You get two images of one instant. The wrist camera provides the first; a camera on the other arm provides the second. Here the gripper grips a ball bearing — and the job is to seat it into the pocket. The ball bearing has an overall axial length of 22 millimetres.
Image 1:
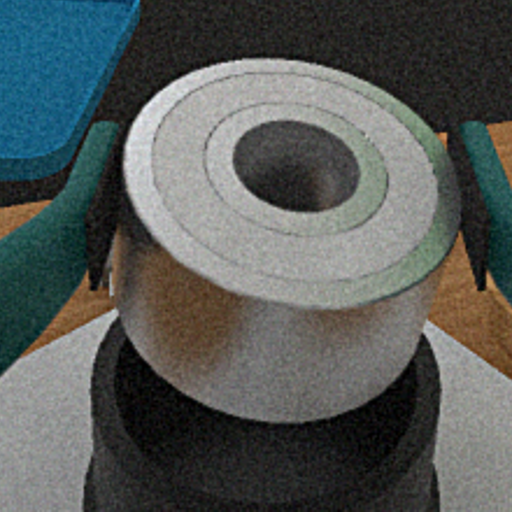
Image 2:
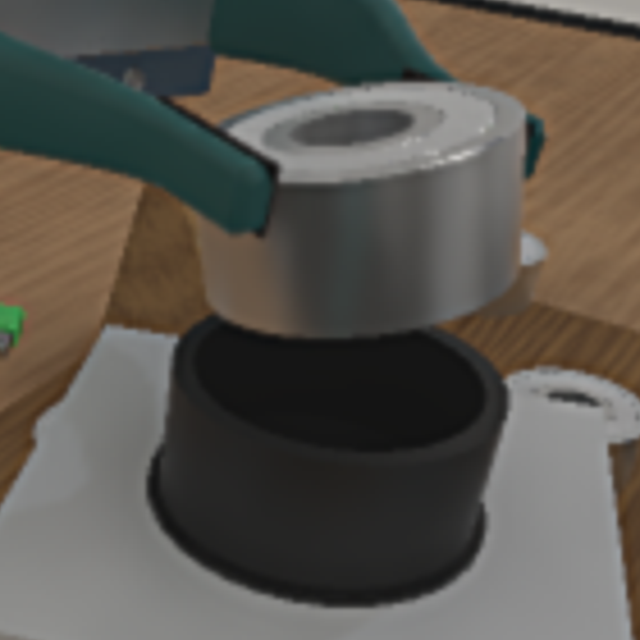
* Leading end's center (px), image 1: [271, 274]
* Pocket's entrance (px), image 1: [267, 366]
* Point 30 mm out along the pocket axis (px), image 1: [273, 199]
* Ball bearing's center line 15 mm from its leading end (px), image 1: [288, 200]
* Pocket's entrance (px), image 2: [336, 372]
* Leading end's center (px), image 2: [356, 272]
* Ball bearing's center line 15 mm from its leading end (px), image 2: [352, 174]
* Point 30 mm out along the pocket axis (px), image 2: [373, 189]
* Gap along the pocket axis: 17.2 mm
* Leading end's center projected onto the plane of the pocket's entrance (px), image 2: [337, 372]
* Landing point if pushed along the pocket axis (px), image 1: [267, 366]

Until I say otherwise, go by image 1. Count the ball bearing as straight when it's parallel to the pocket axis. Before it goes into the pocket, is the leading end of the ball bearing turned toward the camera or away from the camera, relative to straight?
away

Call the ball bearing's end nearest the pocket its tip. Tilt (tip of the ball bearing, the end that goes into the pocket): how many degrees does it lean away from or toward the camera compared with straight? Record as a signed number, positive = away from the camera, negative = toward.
10°

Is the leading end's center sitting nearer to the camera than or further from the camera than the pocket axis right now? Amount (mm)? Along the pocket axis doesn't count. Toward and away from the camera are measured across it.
0.1 mm further

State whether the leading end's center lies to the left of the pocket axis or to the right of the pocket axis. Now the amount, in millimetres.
0.0 mm

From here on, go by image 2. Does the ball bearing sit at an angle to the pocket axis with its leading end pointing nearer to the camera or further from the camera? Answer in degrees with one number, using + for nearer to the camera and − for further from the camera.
1

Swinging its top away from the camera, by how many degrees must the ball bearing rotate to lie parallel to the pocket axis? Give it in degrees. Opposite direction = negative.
-1
